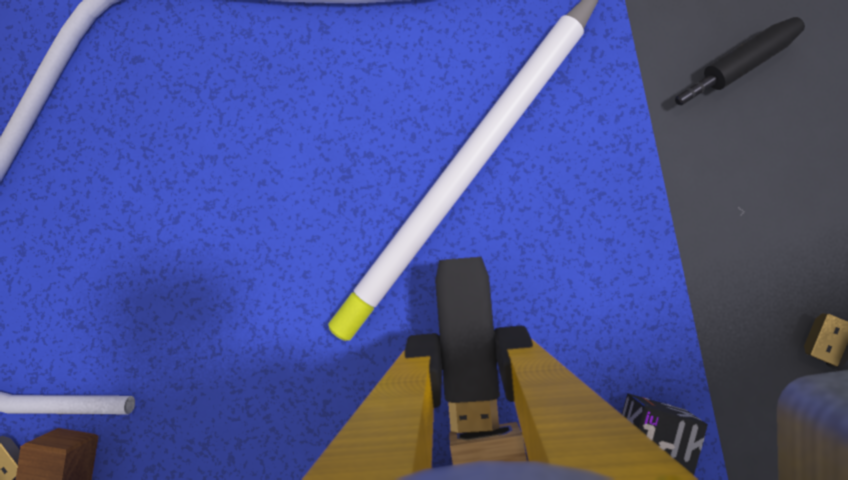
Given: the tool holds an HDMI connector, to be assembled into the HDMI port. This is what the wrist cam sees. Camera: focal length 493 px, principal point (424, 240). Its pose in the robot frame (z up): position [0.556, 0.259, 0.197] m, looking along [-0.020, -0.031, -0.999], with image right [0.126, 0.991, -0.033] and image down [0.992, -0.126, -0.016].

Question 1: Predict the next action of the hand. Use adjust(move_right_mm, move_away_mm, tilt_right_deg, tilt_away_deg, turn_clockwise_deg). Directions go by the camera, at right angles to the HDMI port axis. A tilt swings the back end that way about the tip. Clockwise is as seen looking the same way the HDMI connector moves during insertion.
adjust(2.6, -1.6, -4, -4, -2)
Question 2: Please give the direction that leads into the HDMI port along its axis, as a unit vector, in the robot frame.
[1.00, 0.03, 0.00]
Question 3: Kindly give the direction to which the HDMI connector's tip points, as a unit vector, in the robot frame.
[1.00, -0.04, 0.07]
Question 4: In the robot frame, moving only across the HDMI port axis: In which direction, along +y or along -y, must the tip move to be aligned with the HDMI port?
+y
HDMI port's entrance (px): (484, 433)
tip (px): (475, 430)
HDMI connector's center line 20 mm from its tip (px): (469, 360)
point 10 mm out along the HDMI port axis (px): (478, 398)
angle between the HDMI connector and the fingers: 103°
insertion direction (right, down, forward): [0.16, 0.99, -0.02]
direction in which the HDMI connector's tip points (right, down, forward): [0.08, 0.99, -0.09]
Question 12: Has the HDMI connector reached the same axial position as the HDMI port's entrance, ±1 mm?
yes
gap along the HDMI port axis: 1 mm
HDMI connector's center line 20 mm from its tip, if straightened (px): (463, 361)
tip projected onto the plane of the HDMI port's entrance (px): (475, 432)
